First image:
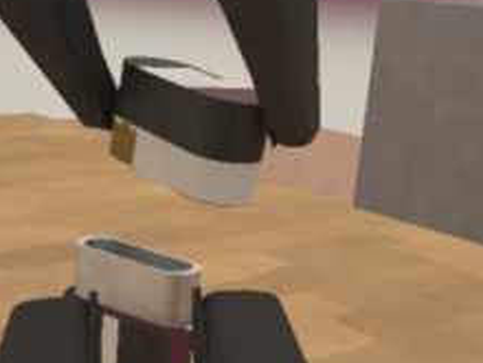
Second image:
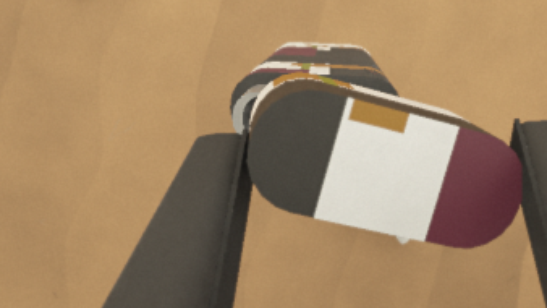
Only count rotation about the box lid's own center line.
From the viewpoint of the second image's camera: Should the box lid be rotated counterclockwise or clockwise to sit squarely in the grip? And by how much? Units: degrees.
counterclockwise, 19°
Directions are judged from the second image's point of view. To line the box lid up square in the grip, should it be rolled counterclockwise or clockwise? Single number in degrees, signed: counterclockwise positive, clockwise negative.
19
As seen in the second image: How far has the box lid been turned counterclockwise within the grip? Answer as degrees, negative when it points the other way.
-19
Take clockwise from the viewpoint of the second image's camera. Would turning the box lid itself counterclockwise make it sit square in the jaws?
yes
